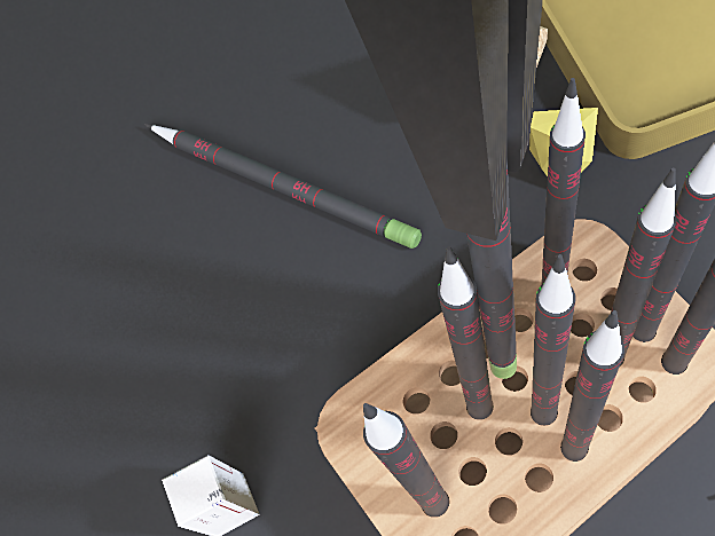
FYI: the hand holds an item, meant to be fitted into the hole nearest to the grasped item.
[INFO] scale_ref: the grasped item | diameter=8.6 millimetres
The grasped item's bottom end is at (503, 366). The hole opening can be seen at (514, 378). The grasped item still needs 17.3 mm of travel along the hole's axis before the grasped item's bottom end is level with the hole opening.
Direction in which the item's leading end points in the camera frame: [0.04, 0.37, 0.93]
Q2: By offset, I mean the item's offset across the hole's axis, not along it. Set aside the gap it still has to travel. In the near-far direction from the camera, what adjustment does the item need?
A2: Move it farther from the camera.
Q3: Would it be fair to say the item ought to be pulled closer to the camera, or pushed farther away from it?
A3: pushed
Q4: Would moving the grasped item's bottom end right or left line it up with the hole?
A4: Right
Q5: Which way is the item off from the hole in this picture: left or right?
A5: left
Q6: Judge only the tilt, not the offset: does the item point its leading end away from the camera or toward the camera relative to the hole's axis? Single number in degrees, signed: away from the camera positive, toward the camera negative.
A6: +3
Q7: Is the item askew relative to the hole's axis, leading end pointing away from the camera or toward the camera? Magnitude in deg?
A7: Away, 3°
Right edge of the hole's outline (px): (528, 377)
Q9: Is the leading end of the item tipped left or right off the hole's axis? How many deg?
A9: Right, 1°
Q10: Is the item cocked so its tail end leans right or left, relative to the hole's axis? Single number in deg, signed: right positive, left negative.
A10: -1
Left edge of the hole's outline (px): (501, 379)
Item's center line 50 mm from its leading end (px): (497, 314)
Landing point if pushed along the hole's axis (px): (504, 382)
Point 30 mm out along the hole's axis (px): (513, 348)
